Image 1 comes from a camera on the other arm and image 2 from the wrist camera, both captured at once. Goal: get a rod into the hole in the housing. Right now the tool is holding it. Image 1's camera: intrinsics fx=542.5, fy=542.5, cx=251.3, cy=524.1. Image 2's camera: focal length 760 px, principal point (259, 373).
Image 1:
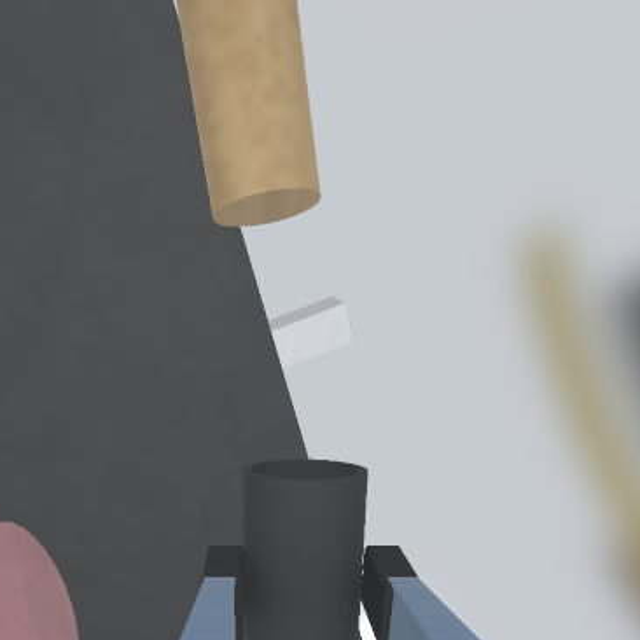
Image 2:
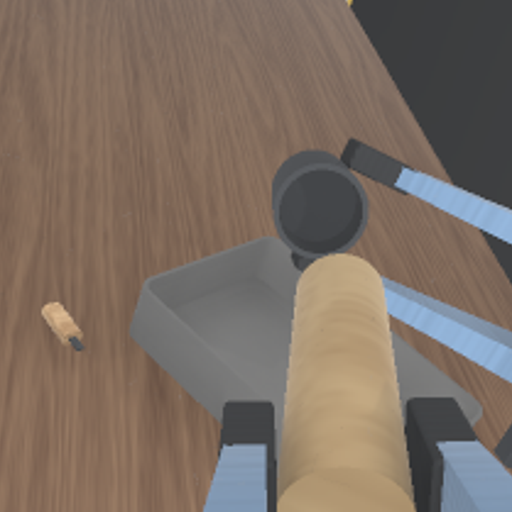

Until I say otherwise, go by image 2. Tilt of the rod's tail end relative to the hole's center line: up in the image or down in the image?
Down
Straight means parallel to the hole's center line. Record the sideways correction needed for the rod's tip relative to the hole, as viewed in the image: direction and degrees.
Left, 5°
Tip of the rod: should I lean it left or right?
Left.
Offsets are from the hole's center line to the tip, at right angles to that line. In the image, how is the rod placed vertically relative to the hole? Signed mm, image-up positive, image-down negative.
-8.7 mm
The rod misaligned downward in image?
Yes
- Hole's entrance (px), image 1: (304, 468)
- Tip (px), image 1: (266, 209)
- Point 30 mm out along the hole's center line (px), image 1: (309, 295)
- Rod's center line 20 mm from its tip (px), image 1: (244, 60)
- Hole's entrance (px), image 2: (321, 212)
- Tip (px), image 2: (339, 294)
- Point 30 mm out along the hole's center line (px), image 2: (331, 237)
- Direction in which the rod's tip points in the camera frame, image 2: [0.08, -0.50, 0.86]
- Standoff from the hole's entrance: 42.1 mm
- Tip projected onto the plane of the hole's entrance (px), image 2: (323, 247)
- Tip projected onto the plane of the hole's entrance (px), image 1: (264, 473)
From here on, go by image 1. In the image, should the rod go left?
No
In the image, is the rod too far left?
Yes
